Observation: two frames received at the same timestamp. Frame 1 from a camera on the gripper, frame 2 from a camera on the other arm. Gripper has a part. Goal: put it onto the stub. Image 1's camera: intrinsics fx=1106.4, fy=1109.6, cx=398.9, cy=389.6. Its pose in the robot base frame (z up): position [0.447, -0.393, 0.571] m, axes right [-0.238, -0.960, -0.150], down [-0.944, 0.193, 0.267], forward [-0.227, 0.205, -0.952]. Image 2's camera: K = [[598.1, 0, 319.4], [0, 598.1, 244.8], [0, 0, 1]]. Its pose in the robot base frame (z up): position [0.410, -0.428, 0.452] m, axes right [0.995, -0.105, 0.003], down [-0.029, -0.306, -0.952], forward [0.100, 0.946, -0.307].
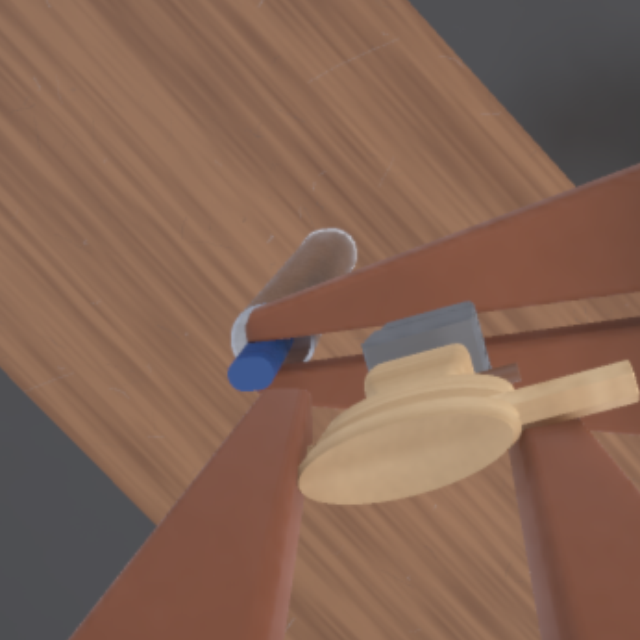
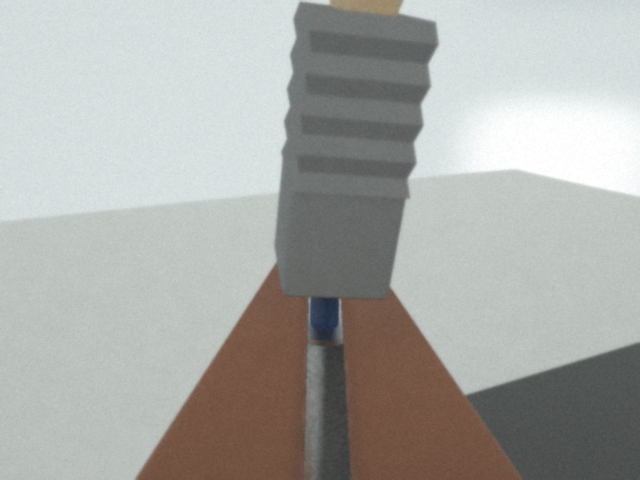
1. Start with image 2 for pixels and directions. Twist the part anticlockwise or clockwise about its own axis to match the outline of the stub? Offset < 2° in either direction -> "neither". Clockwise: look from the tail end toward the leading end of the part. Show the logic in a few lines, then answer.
Across its leading end, its midline runs from (277, 269) to (375, 273)
Matched to the stub, that would run from (277, 266) to (376, 276)
So it's rolled about 8° anticlockwise
=> Clockwise
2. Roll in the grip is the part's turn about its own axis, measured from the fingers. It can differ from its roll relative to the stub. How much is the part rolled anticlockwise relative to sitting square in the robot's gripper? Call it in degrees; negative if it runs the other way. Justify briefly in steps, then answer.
Across its leading end, its midline runs from (277, 269) to (375, 273)
Square in the fingers, that would run from (278, 263) to (376, 279)
So it's rolled about 16° anticlockwise
=> 16
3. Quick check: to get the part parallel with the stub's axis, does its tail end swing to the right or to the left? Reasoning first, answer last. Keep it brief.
Leading end at (327, 271)
20 mm back along its center line: (352, 82)
If it were straight, that would be at (328, 81)
The difference has a component of 24.3 px to the right
At about 10.65 px/mm, that's 24.3 / 10.65 = 2.3 mm
Its tail end leans asin(2.3 / 20) = 7° that way, so its leading end points to the left
=> Left
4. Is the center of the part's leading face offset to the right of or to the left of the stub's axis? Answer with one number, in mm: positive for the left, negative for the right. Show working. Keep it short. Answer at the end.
Leading end at (327, 271), stub at (324, 196)
Gap along the axis ≈ 0.8 mm
Pushed straight on, it lands at (327, 278)
Its miss has a component of 2.6 px to the right
Scale that way ≈ 7.85 px/mm
Offset = 2.6 / 7.85 = 0.3 mm
=> -0.3
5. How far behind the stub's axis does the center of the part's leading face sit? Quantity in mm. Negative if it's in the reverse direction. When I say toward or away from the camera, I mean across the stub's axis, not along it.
-25.4
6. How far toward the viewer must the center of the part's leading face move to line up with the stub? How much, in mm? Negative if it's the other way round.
-25.4
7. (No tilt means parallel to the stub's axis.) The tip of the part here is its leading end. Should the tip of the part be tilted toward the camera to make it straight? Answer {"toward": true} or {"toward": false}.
{"toward": false}
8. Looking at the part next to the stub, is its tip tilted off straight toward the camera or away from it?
Its tip is tilted off toward the camera.
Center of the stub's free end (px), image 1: (250, 374)
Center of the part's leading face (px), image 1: (437, 351)
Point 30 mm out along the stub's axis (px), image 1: (206, 441)
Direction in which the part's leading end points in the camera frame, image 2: [-0.11, 0.91, 0.40]
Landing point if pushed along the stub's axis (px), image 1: (437, 349)
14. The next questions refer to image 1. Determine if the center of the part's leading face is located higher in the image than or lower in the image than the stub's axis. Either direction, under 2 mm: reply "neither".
Higher
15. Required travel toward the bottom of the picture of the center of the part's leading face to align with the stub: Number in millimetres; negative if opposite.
3.5
